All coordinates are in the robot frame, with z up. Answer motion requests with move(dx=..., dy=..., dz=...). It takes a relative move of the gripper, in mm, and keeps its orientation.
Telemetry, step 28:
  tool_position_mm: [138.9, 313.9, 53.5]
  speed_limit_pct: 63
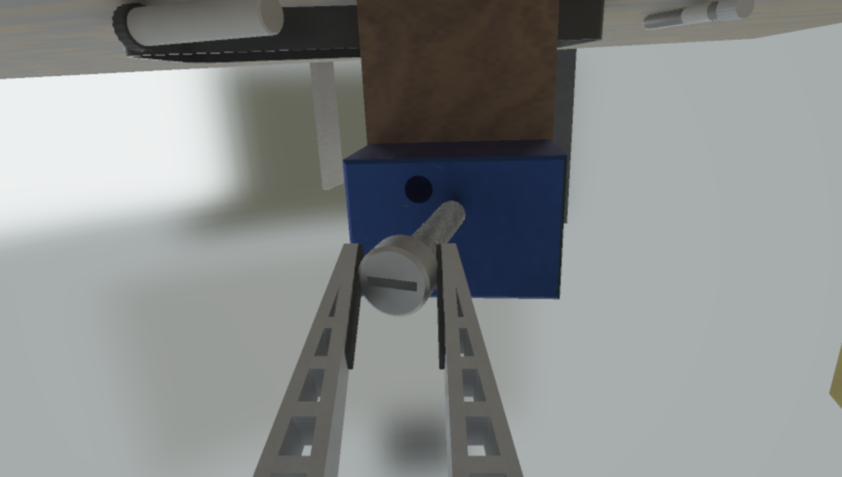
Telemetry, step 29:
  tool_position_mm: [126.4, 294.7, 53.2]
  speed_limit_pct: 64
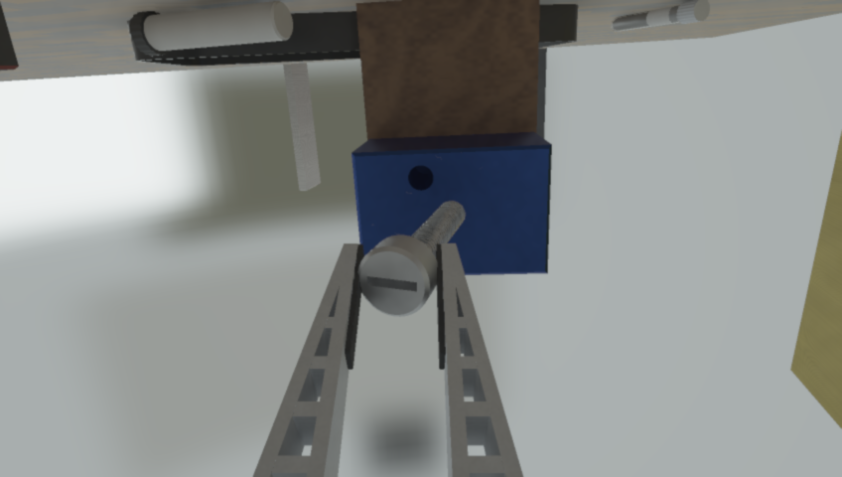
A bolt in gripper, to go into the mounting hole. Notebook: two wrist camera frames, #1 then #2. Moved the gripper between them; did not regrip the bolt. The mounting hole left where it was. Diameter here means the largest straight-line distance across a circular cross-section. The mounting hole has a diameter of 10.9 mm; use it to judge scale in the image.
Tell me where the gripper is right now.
[126.4, 294.7, 53.2]

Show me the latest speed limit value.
64%
